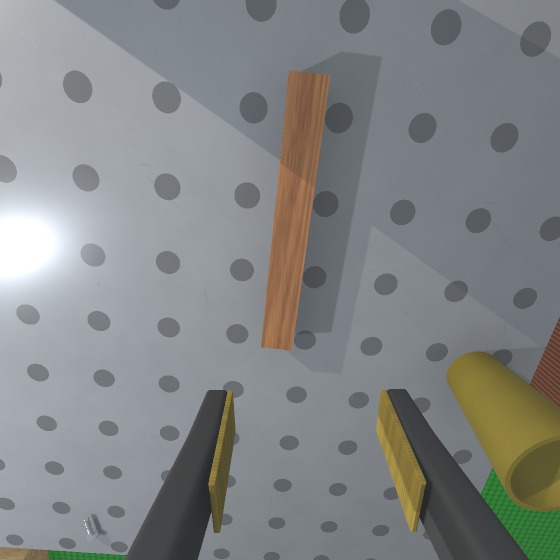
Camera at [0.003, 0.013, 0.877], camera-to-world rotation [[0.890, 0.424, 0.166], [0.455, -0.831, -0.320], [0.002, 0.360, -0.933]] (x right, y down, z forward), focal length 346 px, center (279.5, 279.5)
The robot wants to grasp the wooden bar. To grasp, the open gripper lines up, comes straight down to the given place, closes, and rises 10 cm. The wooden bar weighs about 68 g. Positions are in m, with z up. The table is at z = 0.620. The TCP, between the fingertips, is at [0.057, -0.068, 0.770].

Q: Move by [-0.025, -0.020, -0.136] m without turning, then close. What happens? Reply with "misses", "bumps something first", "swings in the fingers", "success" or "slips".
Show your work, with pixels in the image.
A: Open fingertips: [214, 290] and [287, 290]
Their height above the table: 0.013 m
Way in: a finger hits the wooden bar at [290, 283].
Answer: bumps something first
